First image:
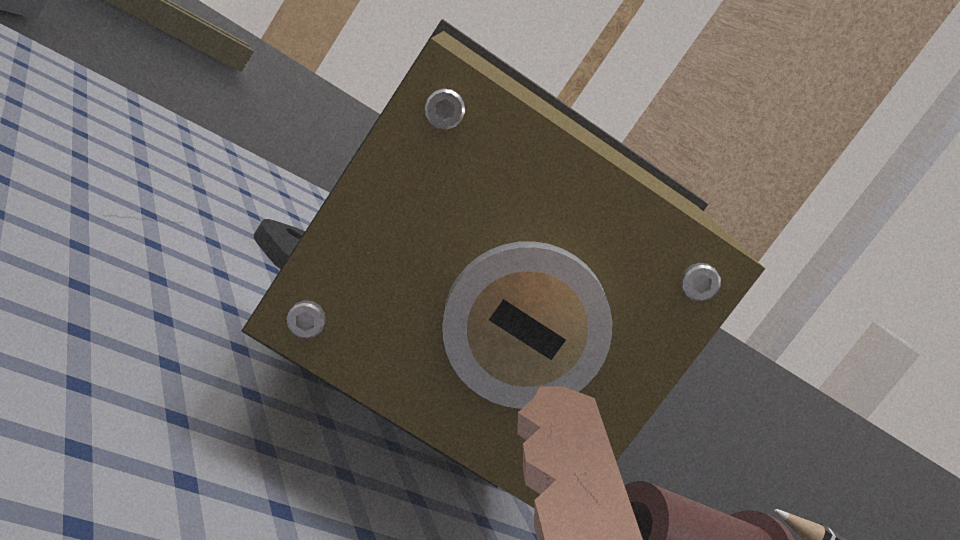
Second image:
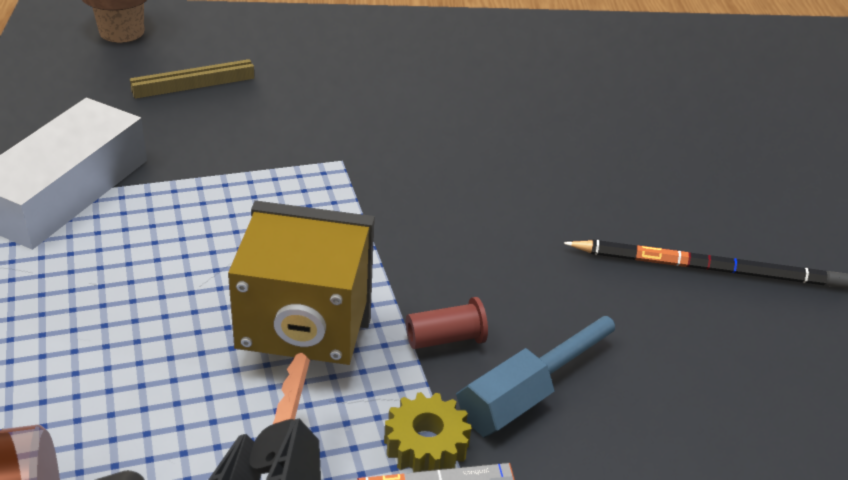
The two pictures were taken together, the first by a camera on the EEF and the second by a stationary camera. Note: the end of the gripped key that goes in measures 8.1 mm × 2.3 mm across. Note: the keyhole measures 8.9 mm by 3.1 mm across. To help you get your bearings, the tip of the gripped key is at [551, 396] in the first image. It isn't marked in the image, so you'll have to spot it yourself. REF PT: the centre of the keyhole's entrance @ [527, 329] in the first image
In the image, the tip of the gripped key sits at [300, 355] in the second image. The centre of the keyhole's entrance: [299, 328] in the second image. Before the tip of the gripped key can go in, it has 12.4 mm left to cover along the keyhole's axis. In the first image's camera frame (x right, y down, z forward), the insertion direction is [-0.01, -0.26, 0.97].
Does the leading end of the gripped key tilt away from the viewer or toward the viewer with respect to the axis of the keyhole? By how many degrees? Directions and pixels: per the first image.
1° toward

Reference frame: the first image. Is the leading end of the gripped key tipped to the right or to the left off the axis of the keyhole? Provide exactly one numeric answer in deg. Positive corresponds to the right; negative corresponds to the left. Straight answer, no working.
-1

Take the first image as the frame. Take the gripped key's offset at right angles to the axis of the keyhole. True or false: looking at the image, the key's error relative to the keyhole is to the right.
True

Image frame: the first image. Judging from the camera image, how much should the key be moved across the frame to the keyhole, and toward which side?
1.4 mm toward the left

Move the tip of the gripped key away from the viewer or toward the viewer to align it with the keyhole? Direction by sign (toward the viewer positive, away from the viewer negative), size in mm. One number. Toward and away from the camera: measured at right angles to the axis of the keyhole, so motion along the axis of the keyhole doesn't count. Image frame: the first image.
3.5

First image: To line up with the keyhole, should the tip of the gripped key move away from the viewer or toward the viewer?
Toward

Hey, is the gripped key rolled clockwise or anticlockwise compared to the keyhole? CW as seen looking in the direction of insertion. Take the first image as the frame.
Anticlockwise

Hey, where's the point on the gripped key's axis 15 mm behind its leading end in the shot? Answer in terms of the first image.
[567, 463]

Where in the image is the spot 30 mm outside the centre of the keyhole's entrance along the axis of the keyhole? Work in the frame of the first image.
[543, 439]

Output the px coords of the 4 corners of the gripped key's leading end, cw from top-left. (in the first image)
[540, 386], [563, 386], [562, 406], [539, 407]

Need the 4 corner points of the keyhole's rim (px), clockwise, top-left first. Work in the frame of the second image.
[287, 323], [310, 326], [310, 332], [287, 329]

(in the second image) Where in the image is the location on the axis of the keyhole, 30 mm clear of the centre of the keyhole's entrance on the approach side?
[280, 386]

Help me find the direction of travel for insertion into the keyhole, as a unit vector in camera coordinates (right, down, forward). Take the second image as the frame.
[0.13, -0.63, 0.76]

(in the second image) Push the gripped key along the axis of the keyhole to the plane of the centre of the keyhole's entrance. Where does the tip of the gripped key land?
[308, 332]

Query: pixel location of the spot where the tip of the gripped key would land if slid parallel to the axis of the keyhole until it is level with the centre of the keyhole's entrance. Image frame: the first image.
[544, 356]
